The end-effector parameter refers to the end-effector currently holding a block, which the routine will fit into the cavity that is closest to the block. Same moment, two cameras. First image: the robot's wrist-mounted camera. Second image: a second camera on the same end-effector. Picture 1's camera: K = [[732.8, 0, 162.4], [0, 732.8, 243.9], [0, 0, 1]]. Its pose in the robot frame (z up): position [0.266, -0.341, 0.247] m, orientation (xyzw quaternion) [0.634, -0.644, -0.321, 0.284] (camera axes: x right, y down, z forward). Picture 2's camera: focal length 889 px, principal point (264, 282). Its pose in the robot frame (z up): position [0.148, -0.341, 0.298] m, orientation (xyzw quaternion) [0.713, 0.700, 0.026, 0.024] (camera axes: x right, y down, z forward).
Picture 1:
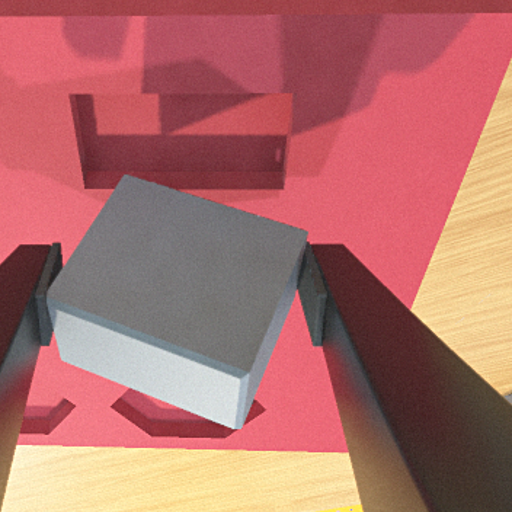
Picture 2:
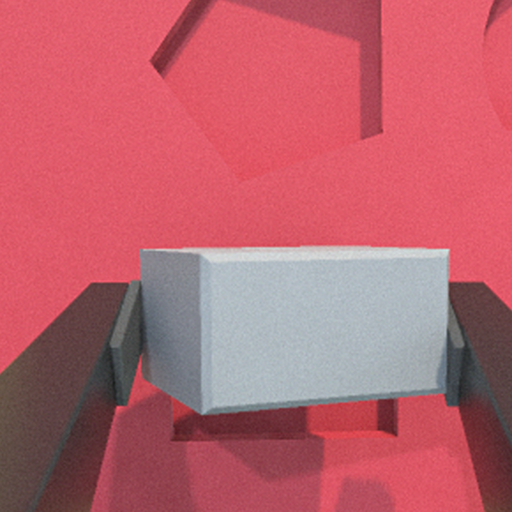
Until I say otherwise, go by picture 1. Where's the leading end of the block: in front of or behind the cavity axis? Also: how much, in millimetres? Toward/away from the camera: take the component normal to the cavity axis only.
11.8 mm behind
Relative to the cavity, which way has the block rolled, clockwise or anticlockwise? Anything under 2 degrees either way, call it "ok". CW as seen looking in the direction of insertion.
ok
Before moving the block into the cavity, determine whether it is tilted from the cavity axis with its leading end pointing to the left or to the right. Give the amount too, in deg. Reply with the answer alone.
21.8 degrees right
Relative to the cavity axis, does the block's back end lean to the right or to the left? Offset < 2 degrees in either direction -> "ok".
Left
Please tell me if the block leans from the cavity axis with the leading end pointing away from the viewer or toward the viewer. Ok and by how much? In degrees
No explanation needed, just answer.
0.6 degrees toward
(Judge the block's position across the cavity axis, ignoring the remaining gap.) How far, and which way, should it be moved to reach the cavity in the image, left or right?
5.9 mm left
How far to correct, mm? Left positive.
5.9 mm
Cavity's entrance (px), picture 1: (182, 144)
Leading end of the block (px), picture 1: (213, 232)
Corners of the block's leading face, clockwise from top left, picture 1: (132, 175), (303, 229), (292, 287), (136, 235)
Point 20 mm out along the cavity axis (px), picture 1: (180, 227)
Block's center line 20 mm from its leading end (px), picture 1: (170, 316)
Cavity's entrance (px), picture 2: (283, 371)
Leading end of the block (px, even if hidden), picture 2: (246, 308)
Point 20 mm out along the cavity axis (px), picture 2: (286, 394)
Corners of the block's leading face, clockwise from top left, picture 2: (144, 255), (339, 252), (339, 357), (146, 369)
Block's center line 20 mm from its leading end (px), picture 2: (299, 320)
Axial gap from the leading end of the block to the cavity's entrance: 10.9 mm
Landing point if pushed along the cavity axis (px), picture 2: (247, 302)
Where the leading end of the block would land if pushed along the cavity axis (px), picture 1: (213, 189)
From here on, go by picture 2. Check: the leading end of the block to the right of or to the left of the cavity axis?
Left
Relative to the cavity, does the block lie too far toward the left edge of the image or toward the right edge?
It lies too far toward the left edge.
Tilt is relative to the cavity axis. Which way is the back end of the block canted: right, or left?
It's canted right.
